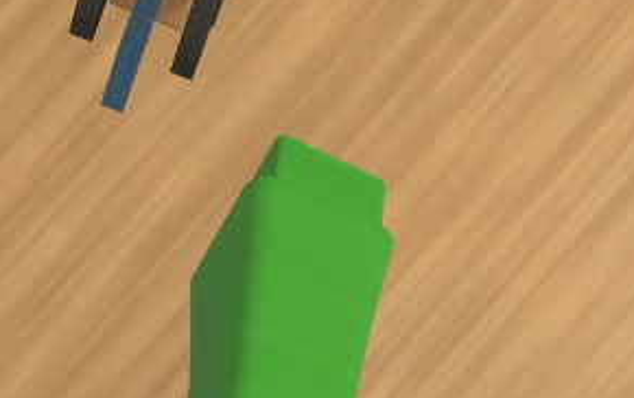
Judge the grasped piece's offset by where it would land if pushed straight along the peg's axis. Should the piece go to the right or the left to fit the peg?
It should go to the left.
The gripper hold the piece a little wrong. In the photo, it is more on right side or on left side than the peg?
Right side
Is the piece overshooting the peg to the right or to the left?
right
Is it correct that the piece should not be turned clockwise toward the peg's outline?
Yes
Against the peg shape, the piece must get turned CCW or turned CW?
CCW
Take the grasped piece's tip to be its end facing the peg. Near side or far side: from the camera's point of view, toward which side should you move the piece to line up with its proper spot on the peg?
Near side
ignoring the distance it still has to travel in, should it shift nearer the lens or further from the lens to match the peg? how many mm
nearer the lens, 6.2 mm
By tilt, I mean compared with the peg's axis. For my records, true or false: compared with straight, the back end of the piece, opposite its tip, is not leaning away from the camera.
False
